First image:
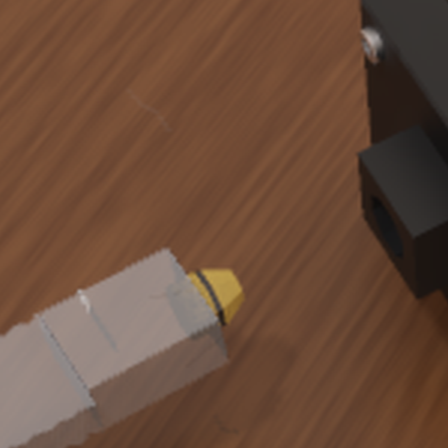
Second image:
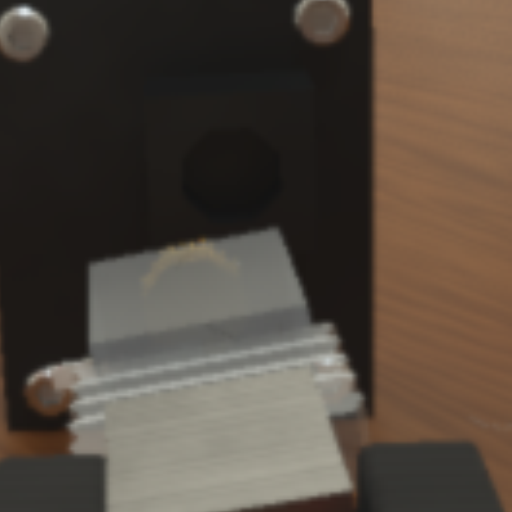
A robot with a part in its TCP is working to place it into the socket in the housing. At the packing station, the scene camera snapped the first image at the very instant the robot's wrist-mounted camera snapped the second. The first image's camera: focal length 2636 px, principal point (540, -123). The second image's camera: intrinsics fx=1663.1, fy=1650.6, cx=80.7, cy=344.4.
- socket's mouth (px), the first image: (387, 227)
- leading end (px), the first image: (235, 284)
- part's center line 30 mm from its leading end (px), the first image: (52, 381)
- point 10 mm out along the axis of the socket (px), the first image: (327, 255)
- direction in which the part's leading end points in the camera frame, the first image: [0.84, -0.41, 0.36]
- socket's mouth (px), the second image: (231, 175)
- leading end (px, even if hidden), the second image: (190, 277)
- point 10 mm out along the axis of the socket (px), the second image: (234, 201)
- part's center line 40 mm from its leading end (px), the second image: (220, 452)
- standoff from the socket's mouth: 23.3 mm
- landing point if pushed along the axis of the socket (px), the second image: (188, 210)
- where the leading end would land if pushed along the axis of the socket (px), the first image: (373, 217)
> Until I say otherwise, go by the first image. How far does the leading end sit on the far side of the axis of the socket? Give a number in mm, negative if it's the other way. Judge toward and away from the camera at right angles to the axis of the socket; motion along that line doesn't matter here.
5.3
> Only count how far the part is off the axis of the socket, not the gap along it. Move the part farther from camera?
No
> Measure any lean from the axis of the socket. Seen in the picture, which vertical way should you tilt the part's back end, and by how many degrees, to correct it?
Up, 2.1°
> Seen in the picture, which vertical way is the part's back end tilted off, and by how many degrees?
Down, 2.1°
